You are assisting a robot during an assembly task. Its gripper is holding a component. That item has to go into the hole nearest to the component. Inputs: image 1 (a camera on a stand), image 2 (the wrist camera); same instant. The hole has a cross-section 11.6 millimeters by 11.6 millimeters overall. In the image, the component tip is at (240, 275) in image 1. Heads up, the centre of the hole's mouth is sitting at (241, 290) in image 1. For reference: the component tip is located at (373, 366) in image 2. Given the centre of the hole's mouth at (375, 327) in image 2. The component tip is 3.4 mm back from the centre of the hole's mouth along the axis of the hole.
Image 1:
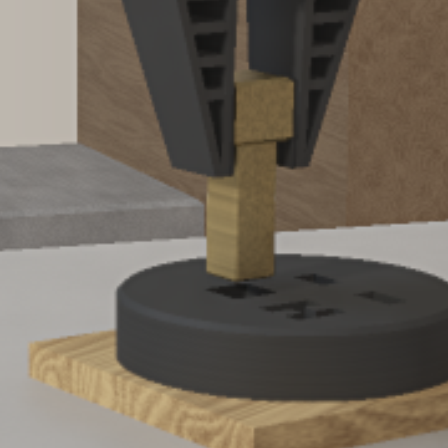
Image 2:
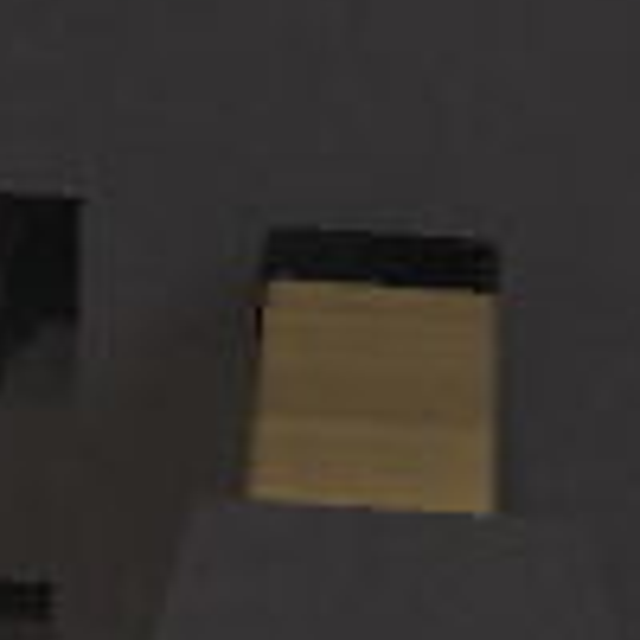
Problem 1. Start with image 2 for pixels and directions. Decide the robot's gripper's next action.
It's lined up and straight, so slide it straight in.

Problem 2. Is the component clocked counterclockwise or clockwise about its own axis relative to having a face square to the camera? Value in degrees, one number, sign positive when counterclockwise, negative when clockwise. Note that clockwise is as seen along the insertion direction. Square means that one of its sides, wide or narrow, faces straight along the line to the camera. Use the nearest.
-2
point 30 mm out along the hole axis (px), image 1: (242, 154)
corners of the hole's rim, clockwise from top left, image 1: (203, 289), (246, 282), (279, 292), (236, 299)
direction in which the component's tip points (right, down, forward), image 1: [0.00, 0.99, 0.14]
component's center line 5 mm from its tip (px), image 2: (370, 435)
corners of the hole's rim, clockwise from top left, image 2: (263, 224), (503, 241), (482, 424), (251, 409)
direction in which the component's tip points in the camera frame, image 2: [0.00, -0.55, 0.84]
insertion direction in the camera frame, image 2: [0.00, -0.55, 0.84]
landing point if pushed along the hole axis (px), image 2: (375, 322)
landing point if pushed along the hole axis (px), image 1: (240, 291)
